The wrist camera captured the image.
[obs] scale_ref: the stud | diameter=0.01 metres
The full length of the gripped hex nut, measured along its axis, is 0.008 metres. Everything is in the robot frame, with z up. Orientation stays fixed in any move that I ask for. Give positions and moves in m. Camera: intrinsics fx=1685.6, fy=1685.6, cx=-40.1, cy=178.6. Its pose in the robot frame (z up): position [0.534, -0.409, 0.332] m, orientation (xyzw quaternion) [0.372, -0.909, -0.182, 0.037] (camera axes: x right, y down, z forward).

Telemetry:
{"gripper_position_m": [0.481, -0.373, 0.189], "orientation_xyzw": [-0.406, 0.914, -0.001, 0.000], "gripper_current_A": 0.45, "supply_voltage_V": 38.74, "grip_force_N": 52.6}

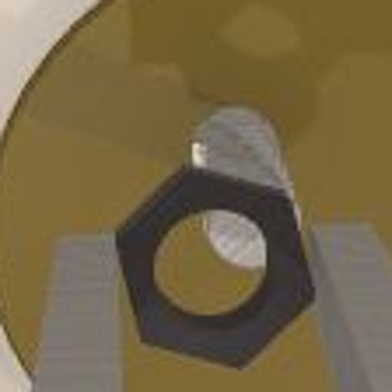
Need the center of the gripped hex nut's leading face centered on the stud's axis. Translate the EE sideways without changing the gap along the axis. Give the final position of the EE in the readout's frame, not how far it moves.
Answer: [0.475, -0.375, 0.189]
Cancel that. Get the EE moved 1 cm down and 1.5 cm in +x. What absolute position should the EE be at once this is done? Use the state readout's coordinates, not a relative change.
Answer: [0.496, -0.373, 0.179]
